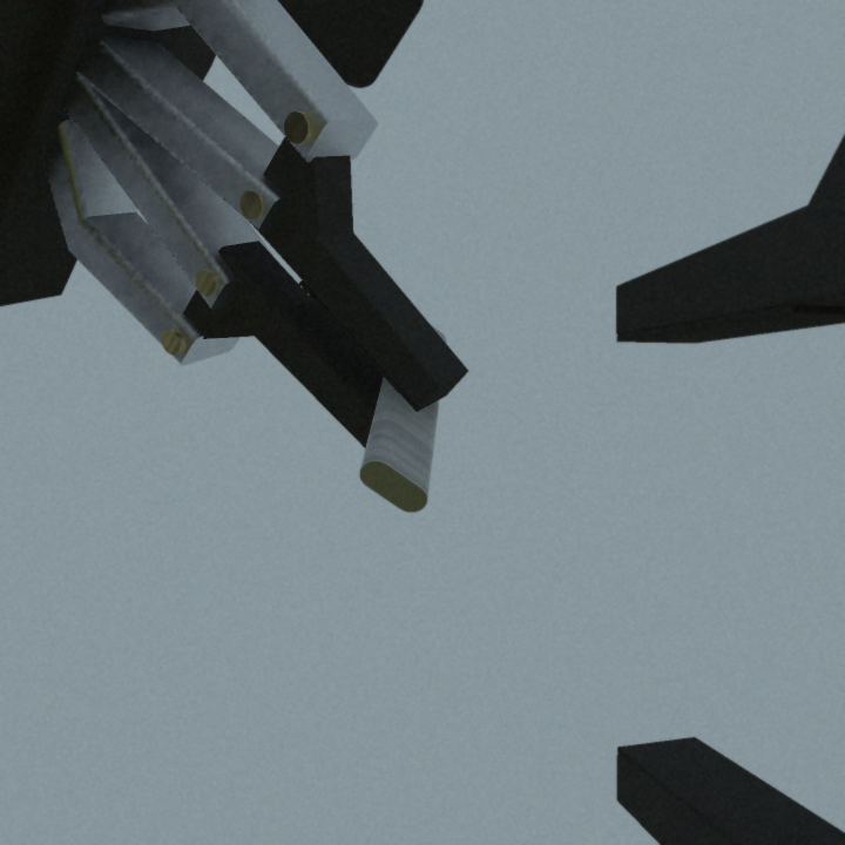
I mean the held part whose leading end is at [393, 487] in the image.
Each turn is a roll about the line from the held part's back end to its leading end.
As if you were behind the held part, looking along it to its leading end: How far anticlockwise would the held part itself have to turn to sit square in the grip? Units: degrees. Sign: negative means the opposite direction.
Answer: -4

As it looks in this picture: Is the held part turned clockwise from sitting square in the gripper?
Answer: yes

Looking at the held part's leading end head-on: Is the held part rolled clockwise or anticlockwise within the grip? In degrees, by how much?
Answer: clockwise, 4 degrees
